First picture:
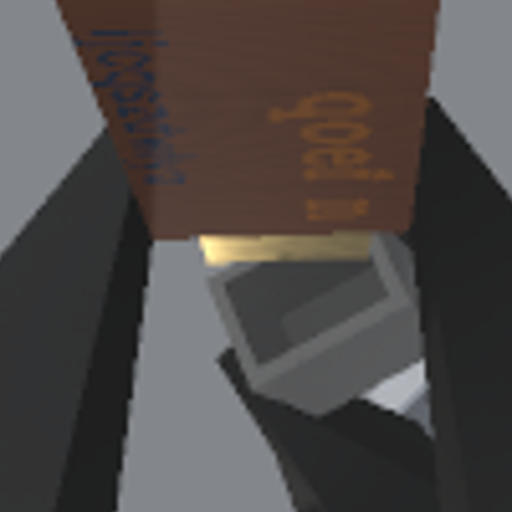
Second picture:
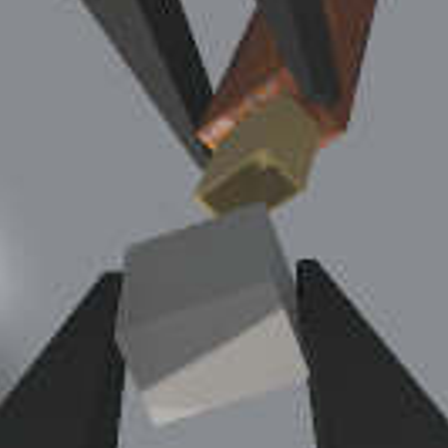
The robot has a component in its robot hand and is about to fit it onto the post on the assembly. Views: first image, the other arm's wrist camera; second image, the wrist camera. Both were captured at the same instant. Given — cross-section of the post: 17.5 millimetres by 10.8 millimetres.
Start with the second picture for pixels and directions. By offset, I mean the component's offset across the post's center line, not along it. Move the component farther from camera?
Yes
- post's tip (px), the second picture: (248, 193)
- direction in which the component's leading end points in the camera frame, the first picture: [-0.27, -0.36, -0.89]
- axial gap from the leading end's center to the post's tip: 25.8 mm
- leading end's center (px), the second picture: (212, 266)
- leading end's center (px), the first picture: (304, 290)
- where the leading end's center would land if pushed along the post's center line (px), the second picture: (243, 180)
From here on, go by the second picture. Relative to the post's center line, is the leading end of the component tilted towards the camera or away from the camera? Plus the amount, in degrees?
away, 14°
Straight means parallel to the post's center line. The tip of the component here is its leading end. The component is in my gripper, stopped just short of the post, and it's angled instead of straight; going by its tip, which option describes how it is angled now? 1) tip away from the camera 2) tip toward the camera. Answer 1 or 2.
1
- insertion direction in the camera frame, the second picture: [0.19, -0.54, 0.82]
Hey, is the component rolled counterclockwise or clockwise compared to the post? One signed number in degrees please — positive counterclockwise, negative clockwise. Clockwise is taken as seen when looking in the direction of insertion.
-23
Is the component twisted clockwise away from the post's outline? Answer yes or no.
Yes
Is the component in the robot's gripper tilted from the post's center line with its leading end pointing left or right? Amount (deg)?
left, 9°
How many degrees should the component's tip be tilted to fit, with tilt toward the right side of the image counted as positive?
9°
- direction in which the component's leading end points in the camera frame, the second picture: [-0.02, -0.39, 0.92]
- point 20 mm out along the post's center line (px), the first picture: (293, 258)
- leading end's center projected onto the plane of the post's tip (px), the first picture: (299, 234)
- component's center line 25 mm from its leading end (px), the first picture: (359, 326)
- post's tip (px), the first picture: (287, 212)
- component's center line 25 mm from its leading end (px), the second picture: (212, 347)
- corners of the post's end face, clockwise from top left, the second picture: (193, 197), (264, 146), (305, 189), (233, 237)
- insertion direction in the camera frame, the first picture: [0.01, -0.40, -0.92]
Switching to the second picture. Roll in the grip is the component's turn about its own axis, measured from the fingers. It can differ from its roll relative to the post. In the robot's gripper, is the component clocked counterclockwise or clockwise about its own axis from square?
counterclockwise
